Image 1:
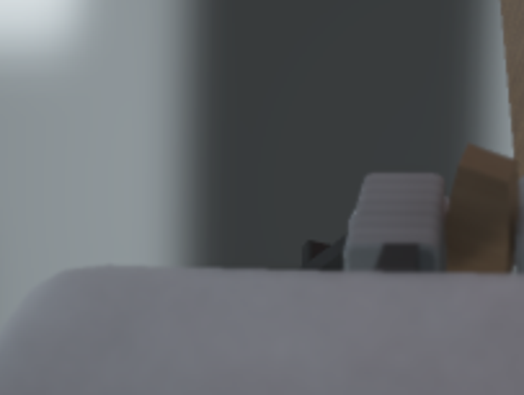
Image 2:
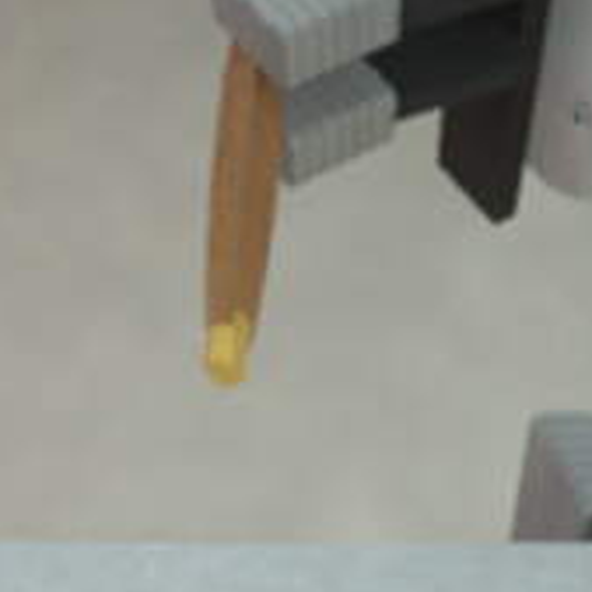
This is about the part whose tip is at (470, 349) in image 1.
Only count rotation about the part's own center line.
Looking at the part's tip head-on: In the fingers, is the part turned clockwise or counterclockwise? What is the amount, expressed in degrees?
20° counterclockwise
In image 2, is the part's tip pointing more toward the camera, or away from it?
toward
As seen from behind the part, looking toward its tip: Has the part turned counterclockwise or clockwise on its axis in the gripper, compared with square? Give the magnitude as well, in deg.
20° clockwise
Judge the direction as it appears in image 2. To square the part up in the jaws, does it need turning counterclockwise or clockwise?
clockwise
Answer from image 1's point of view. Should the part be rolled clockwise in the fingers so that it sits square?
no
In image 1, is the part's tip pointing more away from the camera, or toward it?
away
